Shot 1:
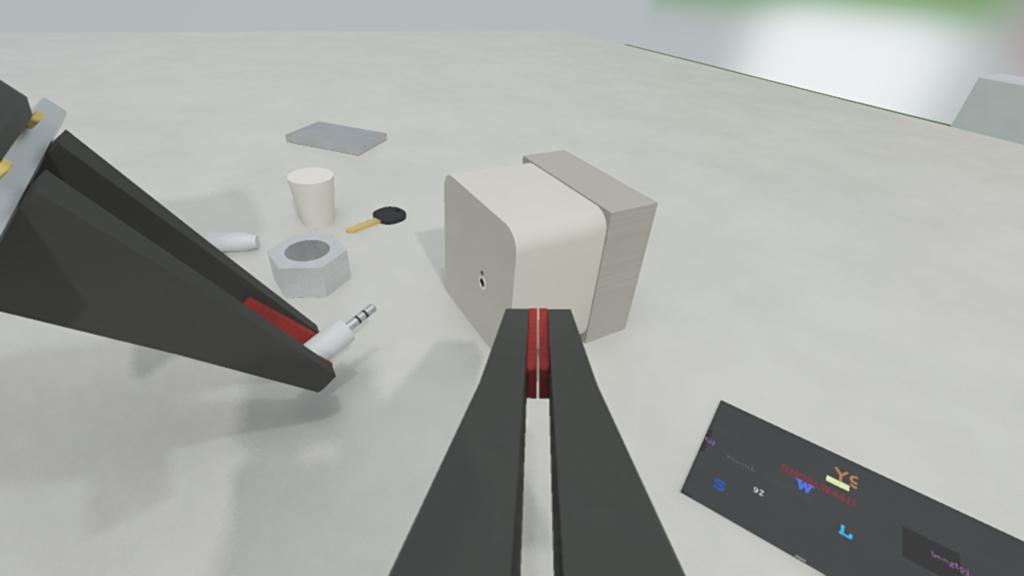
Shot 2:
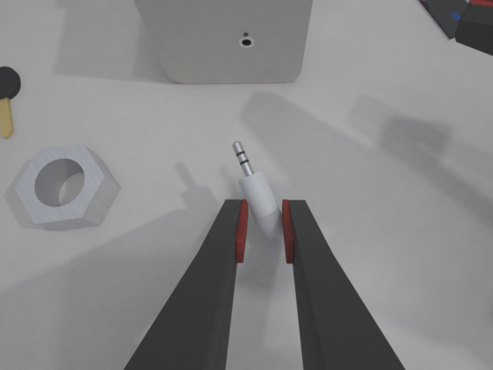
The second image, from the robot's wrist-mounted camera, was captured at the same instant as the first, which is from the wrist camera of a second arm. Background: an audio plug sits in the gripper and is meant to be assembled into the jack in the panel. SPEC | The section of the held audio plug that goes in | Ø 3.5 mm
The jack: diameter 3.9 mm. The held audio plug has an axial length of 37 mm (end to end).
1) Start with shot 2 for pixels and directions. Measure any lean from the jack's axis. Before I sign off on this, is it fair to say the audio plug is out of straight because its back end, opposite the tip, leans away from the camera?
Yes
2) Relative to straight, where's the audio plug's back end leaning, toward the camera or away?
It's leaning away from the camera.
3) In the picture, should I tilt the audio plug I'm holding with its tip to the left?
No
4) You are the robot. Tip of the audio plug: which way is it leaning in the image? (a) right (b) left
b
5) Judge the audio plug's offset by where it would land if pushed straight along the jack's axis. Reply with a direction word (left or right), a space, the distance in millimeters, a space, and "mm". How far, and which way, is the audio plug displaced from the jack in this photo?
left 3.1 mm
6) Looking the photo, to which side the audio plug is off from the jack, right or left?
Left
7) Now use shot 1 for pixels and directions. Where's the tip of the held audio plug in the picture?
[374, 306]
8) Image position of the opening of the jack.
[482, 282]
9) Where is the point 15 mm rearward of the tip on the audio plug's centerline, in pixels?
[342, 331]
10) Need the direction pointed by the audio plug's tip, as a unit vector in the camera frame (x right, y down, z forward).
[0.58, -0.58, 0.57]
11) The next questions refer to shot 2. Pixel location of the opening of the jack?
[246, 42]
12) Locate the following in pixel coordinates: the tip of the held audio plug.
[235, 142]
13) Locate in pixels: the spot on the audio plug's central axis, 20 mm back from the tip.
[257, 191]
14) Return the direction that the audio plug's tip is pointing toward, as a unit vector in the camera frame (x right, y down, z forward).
[-0.40, -0.91, 0.11]
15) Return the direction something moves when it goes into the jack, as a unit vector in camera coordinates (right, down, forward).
[0.02, -0.95, 0.30]
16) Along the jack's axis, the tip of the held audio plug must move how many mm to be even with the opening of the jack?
44.3 mm
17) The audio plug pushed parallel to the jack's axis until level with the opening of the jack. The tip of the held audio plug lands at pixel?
[239, 43]
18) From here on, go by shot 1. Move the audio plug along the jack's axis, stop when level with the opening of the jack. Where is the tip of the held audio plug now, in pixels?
[478, 279]
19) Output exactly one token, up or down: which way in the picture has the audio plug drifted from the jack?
up
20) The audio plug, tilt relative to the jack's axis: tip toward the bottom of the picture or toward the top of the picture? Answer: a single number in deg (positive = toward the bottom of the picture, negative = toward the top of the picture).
-23
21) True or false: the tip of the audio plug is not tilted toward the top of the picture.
False
